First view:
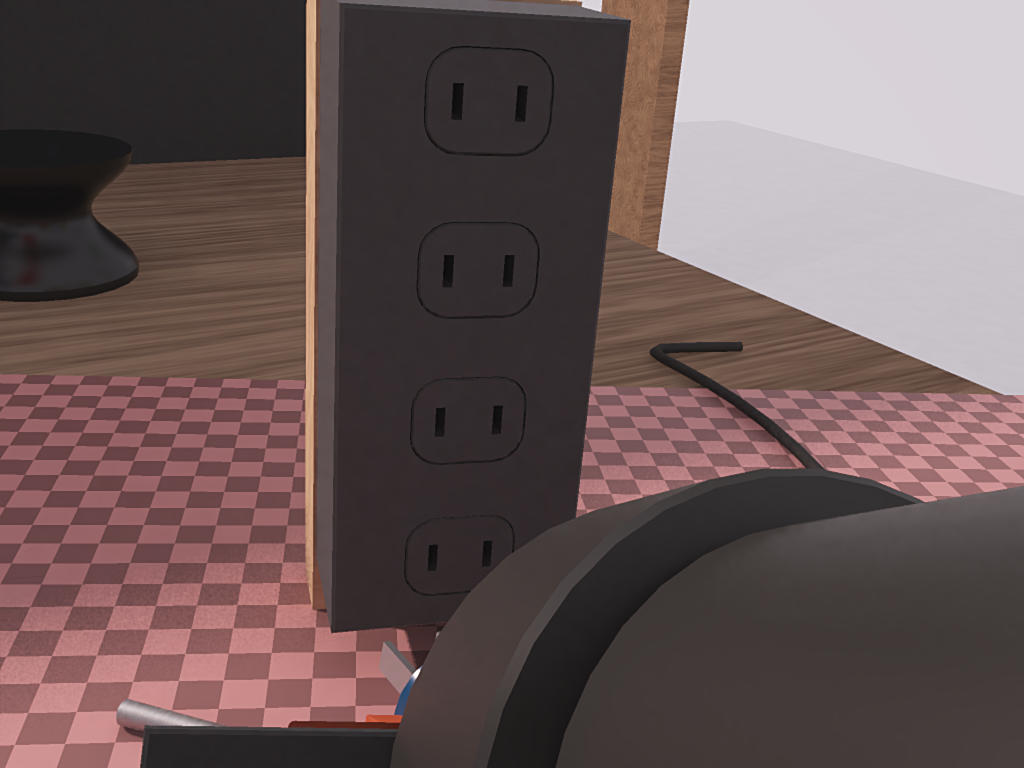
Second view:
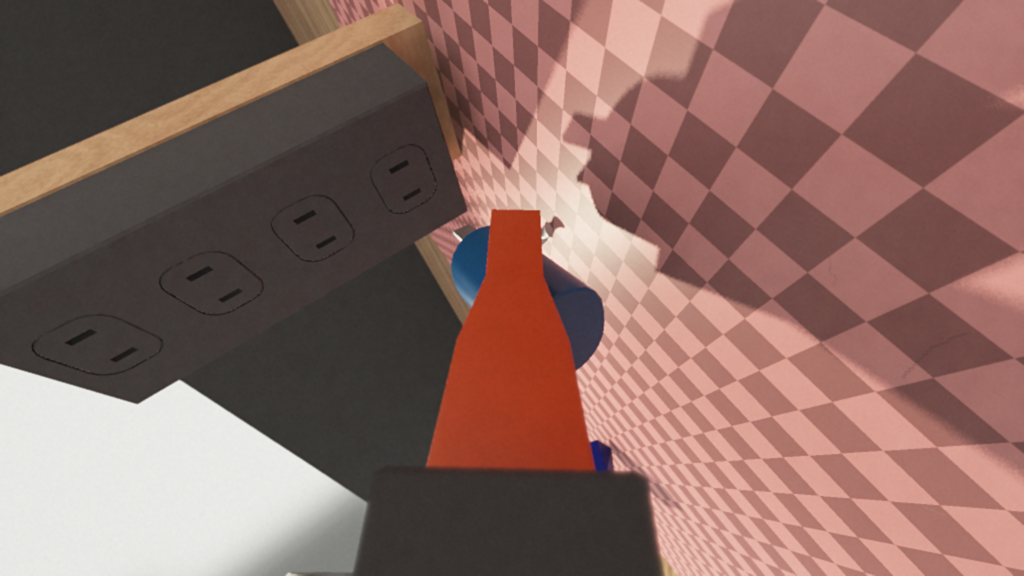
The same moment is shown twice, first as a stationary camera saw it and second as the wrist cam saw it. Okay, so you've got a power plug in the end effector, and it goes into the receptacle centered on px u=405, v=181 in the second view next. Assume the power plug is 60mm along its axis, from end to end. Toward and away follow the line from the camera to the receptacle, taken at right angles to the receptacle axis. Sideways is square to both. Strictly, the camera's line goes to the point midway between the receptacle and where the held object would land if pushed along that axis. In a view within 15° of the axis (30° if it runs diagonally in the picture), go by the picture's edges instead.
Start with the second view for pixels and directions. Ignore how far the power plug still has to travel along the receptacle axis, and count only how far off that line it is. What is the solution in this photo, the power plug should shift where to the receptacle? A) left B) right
A
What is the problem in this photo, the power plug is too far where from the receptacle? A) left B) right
B
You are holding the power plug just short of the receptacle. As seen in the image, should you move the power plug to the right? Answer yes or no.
No
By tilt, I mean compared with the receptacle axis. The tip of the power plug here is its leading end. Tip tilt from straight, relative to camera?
19° away from the camera.
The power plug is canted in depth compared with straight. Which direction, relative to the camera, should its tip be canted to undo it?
Toward the camera
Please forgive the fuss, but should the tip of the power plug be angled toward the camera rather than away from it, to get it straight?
Yes
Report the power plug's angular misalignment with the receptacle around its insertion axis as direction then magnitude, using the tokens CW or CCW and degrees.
CW 9
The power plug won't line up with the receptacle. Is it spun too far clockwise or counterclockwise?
It's spun 9° too far clockwise.
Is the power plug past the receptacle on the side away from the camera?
Yes
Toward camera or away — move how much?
16.5 mm toward the camera.
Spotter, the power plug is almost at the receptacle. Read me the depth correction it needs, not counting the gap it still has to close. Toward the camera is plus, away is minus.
+16.5 mm
